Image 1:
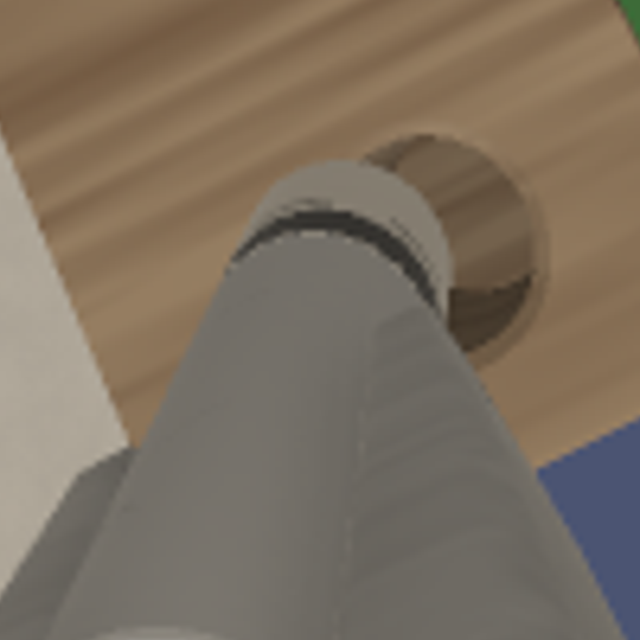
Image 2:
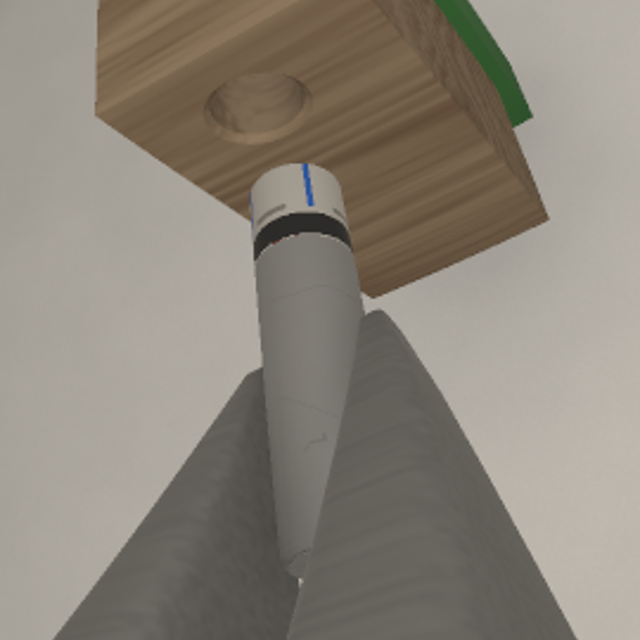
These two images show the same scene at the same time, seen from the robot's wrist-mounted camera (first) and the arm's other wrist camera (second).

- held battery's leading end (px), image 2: [295, 194]
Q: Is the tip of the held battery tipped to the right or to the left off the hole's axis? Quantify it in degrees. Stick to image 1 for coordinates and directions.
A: left, 2 degrees
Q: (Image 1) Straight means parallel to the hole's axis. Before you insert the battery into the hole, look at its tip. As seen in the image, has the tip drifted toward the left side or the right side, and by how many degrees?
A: The left side, 2 degrees
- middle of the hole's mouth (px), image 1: [427, 247]
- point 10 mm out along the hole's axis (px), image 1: [405, 268]
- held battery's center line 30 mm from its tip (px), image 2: [326, 422]
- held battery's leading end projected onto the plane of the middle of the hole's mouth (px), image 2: [279, 109]
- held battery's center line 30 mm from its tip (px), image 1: [251, 568]
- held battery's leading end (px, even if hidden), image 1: [346, 263]
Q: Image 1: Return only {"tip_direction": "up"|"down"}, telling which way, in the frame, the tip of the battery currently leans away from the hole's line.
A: {"tip_direction": "up"}
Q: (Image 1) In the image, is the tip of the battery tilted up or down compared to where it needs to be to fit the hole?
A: up
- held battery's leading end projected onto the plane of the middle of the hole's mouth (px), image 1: [381, 236]
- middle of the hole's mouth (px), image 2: [258, 110]
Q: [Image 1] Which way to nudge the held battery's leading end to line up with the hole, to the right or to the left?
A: right
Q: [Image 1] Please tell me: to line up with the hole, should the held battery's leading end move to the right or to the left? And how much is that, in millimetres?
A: right, 3 mm
